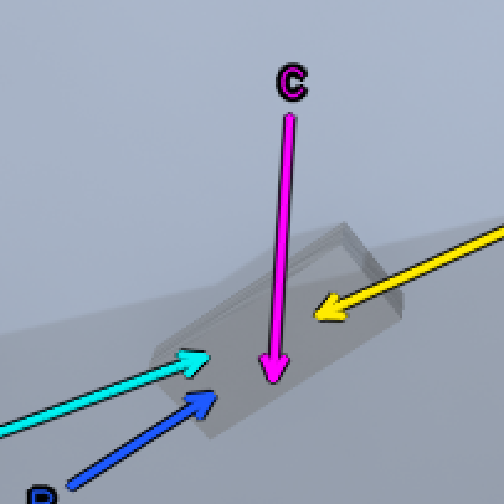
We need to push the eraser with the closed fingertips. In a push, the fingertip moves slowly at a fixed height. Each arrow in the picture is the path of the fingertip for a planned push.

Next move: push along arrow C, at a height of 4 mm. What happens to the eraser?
It slides, and turns clockwise by about 35° (seen from above).
